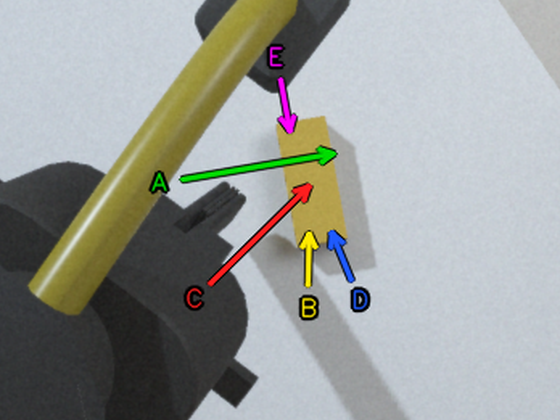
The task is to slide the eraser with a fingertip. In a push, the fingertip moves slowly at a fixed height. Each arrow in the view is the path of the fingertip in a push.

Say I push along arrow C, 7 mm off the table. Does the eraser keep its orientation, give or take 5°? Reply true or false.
false
